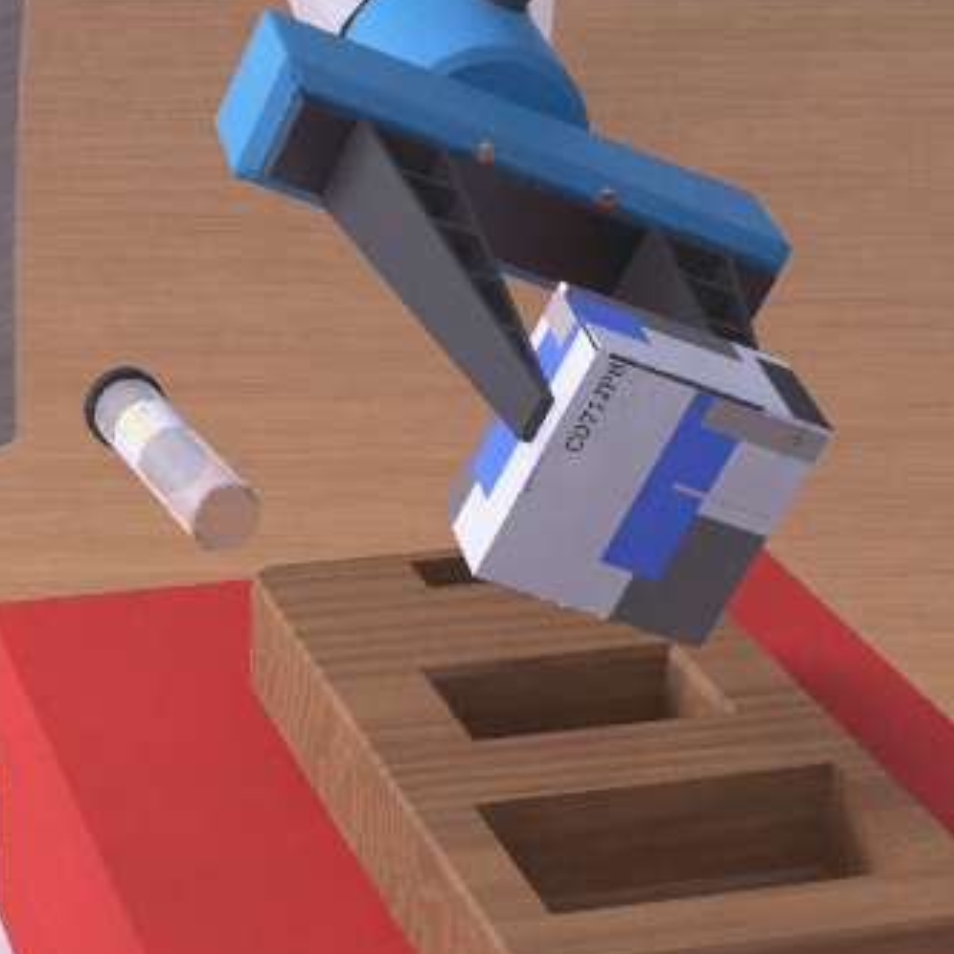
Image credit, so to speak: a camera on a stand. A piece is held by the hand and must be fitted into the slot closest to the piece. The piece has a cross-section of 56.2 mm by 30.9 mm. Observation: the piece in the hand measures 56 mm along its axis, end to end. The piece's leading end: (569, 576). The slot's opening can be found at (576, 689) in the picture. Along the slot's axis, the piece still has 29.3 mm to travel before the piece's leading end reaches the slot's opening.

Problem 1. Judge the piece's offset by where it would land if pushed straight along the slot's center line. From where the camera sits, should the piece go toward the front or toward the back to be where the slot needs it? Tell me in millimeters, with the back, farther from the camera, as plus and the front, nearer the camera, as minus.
+4.4 mm
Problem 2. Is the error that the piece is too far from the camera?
No
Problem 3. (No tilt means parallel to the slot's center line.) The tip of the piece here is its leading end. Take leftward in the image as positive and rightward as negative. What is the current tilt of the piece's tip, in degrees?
23°
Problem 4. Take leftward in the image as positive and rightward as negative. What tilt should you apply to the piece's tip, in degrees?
-23°
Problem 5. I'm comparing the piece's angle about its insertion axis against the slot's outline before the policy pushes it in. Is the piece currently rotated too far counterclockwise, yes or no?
No.
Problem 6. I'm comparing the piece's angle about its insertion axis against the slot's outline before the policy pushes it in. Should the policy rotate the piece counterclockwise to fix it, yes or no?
Yes.
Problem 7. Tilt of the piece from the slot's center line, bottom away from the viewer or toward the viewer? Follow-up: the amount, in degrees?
0°
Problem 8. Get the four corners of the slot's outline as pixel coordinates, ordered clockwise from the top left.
(429, 671), (669, 646), (727, 708), (478, 735)
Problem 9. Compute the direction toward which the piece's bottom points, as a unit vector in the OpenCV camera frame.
[-0.39, 0.77, 0.51]
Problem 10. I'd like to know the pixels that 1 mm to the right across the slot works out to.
4.5
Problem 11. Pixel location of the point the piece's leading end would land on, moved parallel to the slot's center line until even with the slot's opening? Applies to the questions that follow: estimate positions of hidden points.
(559, 697)
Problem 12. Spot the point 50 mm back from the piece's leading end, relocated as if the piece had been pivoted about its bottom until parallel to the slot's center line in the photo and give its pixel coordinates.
(588, 356)
